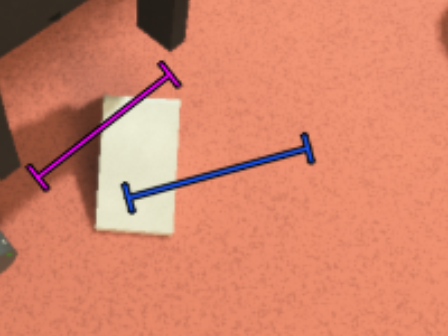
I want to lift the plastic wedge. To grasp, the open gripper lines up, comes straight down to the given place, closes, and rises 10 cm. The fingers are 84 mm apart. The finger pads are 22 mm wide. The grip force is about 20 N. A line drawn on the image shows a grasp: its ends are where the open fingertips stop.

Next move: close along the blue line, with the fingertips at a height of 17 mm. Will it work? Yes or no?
No
